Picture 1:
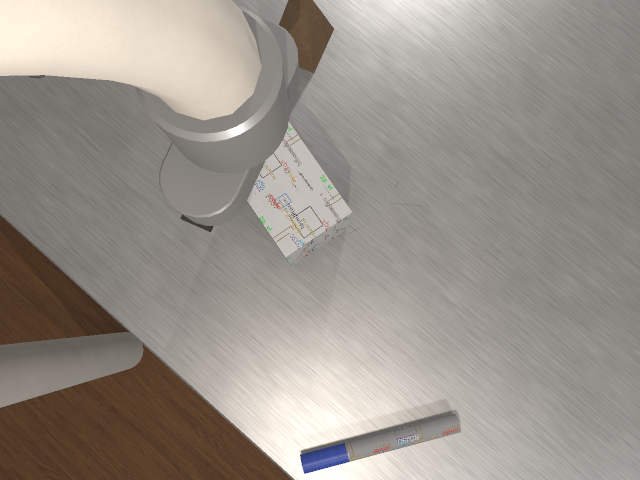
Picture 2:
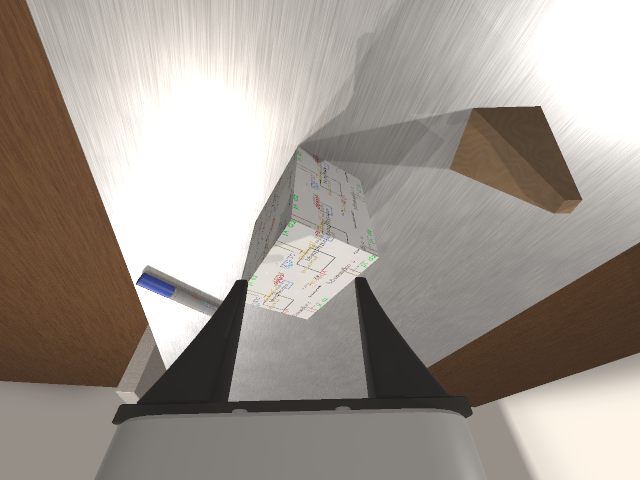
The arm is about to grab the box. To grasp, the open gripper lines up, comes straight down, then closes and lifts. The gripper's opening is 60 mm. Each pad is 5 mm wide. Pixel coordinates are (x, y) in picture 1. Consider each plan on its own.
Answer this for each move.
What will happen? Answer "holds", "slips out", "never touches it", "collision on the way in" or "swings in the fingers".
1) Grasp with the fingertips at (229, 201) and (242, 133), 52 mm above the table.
slips out
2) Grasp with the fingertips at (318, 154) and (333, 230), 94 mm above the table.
never touches it
